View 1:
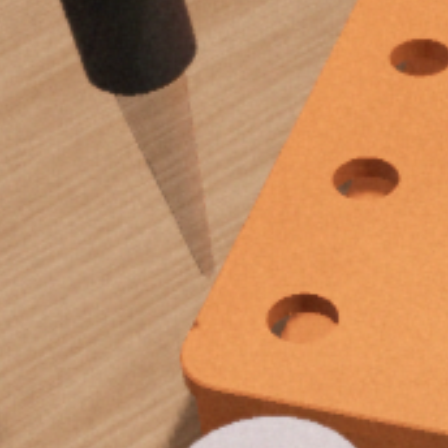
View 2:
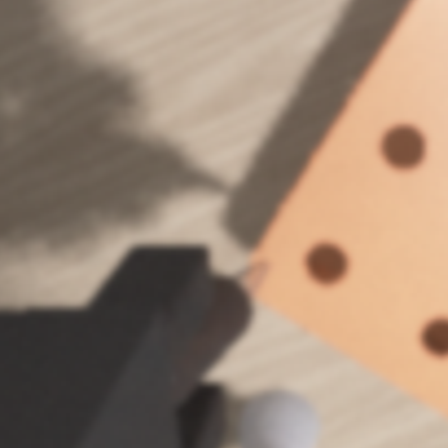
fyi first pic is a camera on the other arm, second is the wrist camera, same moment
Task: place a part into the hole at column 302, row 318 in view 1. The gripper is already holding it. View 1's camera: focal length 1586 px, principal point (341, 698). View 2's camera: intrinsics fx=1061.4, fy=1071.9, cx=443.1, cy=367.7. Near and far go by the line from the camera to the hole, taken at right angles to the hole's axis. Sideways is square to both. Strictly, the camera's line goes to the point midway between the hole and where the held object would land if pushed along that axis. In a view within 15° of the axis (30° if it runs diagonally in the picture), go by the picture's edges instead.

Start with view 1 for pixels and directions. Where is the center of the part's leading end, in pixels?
(208, 272)

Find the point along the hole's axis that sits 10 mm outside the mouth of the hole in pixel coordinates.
(298, 263)

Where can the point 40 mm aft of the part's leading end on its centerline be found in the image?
(127, 14)

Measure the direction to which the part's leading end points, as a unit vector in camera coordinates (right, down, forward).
[0.18, 0.56, 0.81]

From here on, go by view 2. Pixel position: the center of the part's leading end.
(267, 263)

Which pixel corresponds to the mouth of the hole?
(326, 264)

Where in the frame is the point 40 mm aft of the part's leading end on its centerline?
(208, 317)

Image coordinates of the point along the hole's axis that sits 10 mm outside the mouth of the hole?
(322, 277)

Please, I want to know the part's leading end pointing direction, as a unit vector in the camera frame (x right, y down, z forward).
[0.13, -0.35, 0.93]

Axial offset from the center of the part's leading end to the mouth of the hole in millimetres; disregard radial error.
10 mm

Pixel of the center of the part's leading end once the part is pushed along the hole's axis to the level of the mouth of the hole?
(273, 250)

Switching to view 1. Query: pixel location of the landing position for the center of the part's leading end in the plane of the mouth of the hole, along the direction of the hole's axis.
(215, 323)

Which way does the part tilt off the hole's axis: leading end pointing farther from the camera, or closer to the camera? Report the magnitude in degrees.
Closer, 1°

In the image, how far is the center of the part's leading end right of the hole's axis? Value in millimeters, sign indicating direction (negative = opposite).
-13

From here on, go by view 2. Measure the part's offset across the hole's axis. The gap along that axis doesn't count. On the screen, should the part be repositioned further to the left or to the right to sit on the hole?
It should be repositioned further to the right.
